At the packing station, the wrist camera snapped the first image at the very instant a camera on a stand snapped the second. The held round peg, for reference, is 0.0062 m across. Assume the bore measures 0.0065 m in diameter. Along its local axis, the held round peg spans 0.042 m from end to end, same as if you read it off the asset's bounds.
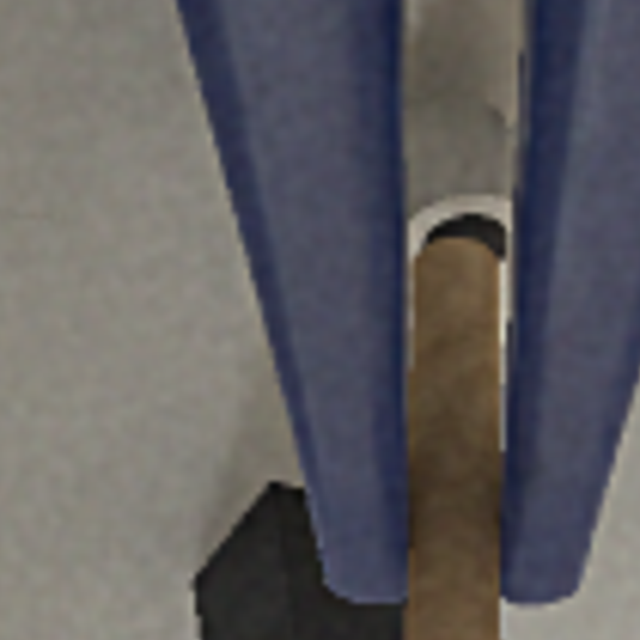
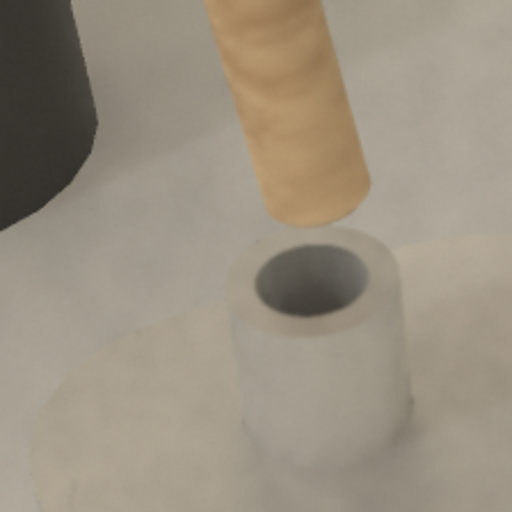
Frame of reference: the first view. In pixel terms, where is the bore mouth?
(465, 247)
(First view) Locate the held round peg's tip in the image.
(454, 263)
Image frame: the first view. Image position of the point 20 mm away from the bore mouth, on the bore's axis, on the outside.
(510, 465)
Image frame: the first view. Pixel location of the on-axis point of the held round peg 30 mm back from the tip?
(453, 628)
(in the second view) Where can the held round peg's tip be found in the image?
(320, 201)
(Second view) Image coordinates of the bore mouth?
(311, 280)
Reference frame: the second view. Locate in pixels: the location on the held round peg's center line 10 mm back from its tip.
(277, 52)
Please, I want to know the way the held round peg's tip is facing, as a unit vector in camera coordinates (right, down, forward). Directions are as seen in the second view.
[0.22, 0.76, 0.62]
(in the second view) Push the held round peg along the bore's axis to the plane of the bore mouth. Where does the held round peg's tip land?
(326, 250)
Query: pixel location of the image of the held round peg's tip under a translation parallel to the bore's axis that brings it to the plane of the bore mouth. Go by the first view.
(447, 225)
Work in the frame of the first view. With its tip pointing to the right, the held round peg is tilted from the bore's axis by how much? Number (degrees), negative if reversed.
9
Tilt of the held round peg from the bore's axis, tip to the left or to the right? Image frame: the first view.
right
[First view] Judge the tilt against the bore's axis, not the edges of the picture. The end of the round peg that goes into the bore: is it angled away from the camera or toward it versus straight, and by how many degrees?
Toward the camera, 2°
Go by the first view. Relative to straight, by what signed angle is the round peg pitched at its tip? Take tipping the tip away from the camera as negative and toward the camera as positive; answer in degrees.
+2°
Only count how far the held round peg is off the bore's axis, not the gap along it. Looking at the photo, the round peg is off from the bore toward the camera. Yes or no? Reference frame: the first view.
Yes
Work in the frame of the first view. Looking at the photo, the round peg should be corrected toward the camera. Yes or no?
No
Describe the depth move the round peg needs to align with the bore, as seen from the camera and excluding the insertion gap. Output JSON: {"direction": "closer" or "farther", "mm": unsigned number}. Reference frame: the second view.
{"direction": "closer", "mm": 3}
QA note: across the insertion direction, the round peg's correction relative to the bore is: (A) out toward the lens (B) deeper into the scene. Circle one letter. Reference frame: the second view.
A
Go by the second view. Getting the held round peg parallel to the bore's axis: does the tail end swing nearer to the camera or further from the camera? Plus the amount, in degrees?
nearer, 5 deg
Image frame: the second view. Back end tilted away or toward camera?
away
